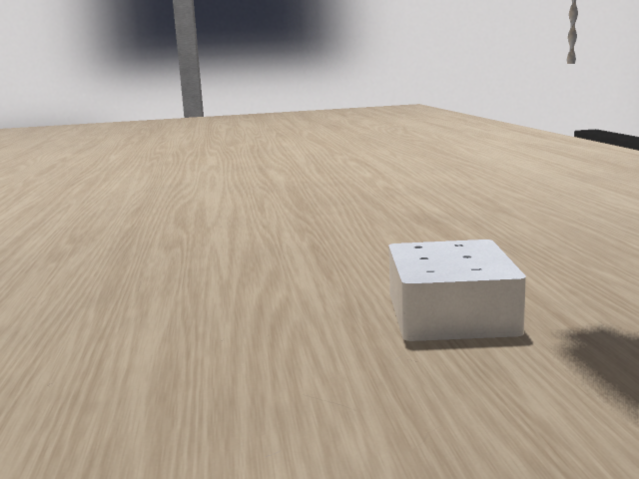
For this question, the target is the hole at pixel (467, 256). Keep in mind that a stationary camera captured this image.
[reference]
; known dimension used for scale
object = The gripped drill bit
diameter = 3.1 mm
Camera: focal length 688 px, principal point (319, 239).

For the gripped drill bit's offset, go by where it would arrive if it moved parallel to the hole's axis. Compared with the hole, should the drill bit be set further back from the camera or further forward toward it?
Further forward
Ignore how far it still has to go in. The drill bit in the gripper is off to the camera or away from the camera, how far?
Away from the camera, 12 mm.
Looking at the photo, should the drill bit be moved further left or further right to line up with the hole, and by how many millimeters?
Further left, 35 mm
